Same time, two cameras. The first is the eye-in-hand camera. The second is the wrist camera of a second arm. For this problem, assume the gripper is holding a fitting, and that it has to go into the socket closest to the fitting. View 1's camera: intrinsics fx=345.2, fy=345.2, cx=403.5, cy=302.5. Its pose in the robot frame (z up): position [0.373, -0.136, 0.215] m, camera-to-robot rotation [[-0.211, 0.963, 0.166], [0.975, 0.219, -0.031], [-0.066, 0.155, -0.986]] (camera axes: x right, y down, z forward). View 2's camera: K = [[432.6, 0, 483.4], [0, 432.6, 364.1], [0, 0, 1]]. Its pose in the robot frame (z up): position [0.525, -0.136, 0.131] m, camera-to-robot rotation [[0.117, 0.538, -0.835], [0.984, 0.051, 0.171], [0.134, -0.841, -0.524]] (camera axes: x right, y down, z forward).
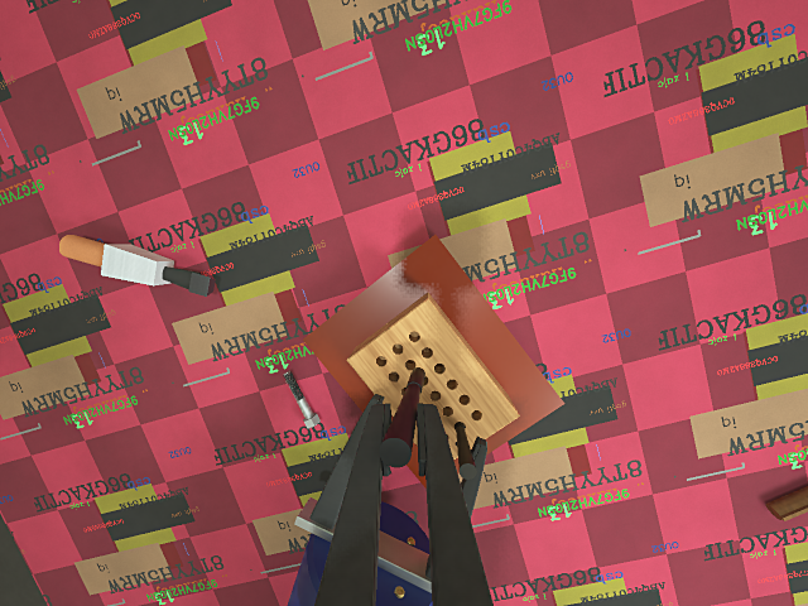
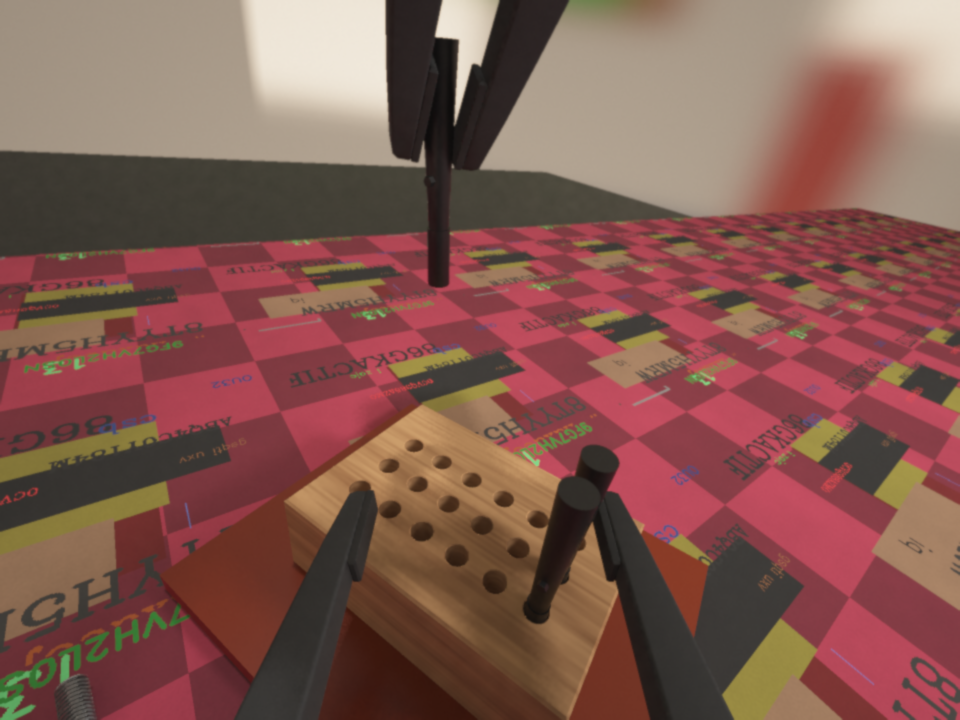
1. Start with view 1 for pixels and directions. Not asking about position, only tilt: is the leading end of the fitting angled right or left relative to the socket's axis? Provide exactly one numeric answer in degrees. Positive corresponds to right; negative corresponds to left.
+5
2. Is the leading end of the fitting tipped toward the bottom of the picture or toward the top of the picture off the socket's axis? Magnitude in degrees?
up, 1°
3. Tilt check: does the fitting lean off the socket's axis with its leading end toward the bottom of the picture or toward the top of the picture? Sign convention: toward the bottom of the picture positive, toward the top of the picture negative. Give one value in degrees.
-1
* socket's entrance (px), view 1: [414, 336]
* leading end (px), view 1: [418, 373]
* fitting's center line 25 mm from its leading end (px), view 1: [409, 404]
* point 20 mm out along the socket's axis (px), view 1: [412, 347]
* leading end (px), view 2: [438, 283]
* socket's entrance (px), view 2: [413, 445]
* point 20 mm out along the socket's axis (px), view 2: [417, 395]
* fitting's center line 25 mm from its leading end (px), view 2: [438, 180]
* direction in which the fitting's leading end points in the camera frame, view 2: [-0.06, 0.82, 0.57]
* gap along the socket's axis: 55.3 mm
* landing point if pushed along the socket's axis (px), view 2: [425, 444]
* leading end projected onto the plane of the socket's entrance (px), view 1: [420, 337]
